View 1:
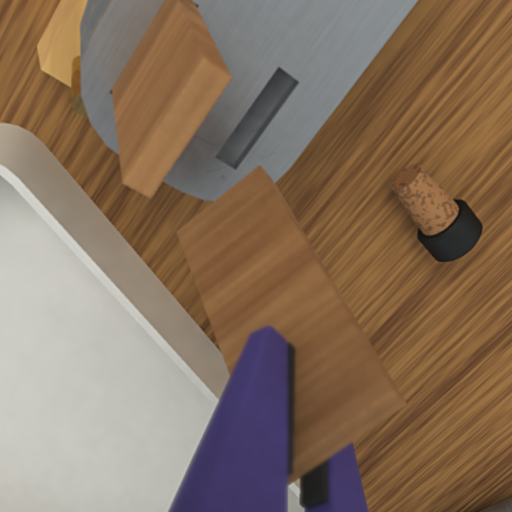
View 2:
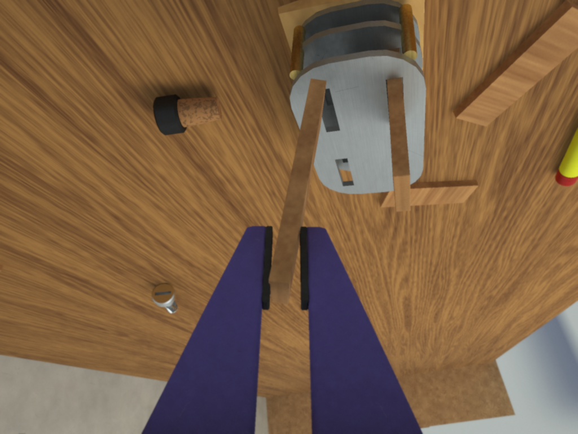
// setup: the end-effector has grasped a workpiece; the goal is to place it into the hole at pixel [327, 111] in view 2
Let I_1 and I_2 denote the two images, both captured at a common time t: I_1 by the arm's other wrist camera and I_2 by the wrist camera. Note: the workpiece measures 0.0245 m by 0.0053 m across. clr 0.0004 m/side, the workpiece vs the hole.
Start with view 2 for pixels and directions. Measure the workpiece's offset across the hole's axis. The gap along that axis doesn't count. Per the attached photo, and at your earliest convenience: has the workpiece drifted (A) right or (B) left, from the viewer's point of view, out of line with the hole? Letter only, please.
B
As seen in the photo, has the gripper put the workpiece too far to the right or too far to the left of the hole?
It has put it too far to the left.
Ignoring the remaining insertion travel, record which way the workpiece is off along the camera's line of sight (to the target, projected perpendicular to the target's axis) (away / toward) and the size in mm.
Toward, 17.0 mm
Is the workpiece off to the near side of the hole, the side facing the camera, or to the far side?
near
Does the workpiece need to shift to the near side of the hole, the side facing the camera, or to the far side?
far
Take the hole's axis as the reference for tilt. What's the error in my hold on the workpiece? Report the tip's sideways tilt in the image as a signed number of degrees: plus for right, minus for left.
6°
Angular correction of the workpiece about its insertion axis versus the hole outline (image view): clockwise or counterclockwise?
counterclockwise
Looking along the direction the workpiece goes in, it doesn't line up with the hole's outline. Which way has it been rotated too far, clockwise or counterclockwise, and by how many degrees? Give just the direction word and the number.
clockwise 17
